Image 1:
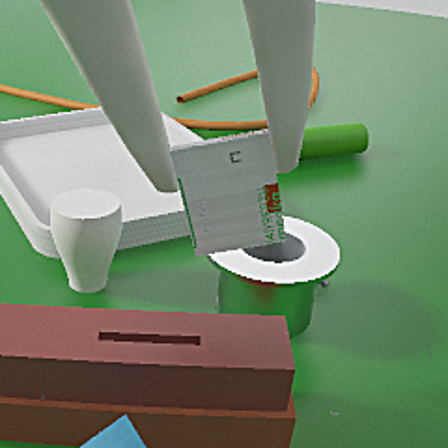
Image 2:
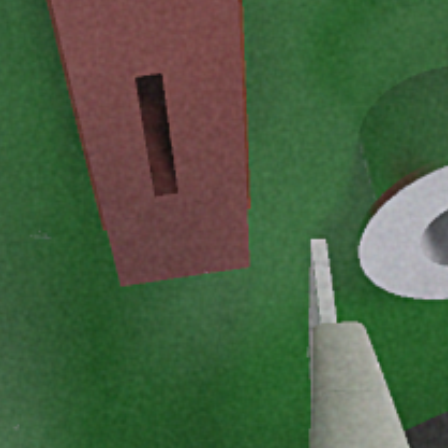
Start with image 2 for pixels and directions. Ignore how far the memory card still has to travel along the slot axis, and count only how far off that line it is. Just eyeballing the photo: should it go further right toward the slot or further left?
It should go further left.
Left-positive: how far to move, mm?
18.1 mm
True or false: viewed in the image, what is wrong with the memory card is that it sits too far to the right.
True
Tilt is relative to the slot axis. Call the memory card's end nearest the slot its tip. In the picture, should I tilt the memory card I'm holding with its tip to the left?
Yes
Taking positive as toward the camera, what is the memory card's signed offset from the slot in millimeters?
-24.3 mm
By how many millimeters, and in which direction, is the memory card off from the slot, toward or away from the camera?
24.3 mm away from the camera
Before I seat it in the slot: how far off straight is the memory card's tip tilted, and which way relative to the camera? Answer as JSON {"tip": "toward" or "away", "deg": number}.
{"tip": "away", "deg": 15}
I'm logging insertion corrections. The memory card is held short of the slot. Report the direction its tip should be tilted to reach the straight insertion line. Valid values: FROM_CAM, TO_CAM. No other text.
TO_CAM
